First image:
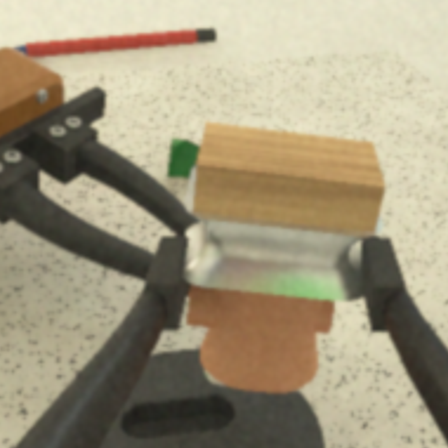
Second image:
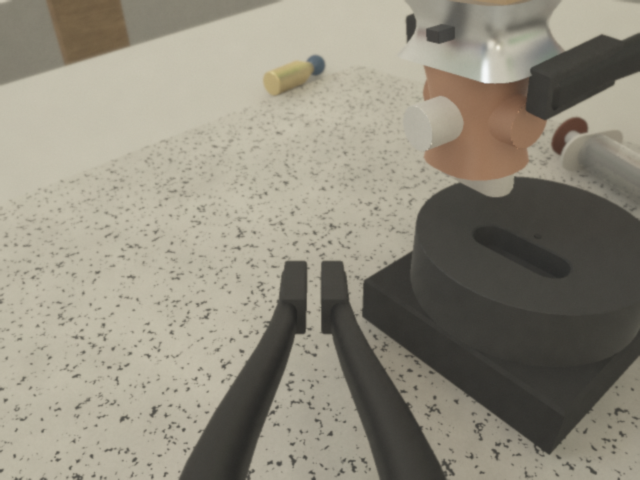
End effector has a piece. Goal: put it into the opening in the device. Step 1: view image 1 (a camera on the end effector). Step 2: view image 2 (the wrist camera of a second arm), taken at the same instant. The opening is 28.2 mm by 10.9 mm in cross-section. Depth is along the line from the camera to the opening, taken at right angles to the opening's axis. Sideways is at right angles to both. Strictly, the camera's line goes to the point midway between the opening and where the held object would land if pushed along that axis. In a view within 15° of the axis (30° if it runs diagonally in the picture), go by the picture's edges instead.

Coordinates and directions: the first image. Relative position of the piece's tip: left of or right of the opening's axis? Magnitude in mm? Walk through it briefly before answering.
Tip at (256, 377), opening at (178, 415)
Gap along the axis ≈ 13.0 mm
Pushed straight in, it lands at (255, 413)
Its miss has a component of 76.8 px right
Scale that way ≈ 3.99 px/mm
Offset = 76.8 / 3.99 = 19.2 mm
So: right, 19.2 mm
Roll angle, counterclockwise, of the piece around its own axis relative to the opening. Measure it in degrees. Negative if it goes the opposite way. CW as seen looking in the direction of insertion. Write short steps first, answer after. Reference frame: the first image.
Across its tip, its midline runs from (207, 372) to (304, 382)
Matched to the opening, that would run from (207, 379) to (303, 375)
So it's rolled about 11° clockwise
So: -11
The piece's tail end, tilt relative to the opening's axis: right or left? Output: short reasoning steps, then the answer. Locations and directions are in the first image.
Tip at (256, 377)
50 mm back along its center line: (284, 197)
If it were straight, that would be at (261, 204)
The difference has a component of 23.5 px right
At about 4.84 px/mm, that's 23.5 / 4.84 = 4.9 mm
Its tail end leans asin(4.9 / 50) = 6° that way, so its tip points left
So: right
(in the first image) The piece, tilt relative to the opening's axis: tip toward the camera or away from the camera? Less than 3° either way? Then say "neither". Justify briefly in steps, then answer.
Tip at (256, 377)
50 mm back along its center line: (284, 197)
If it were straight, that would be at (261, 204)
The difference has a component of 8.4 px away from the camera
At about 2.65 px/mm, that's 8.4 / 2.65 = 3.2 mm
Its tail end leans asin(3.2 / 50) = 4° that way, so its tip points toward the camera
So: toward
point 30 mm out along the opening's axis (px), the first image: (173, 326)
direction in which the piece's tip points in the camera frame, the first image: [-0.13, 0.86, 0.49]
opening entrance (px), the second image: (520, 249)
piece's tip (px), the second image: (473, 179)
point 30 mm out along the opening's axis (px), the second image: (545, 149)
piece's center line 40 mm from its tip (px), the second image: (479, 32)
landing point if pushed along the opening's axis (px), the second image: (467, 217)
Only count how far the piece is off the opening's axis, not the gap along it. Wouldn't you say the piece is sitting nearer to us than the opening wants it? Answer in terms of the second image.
No
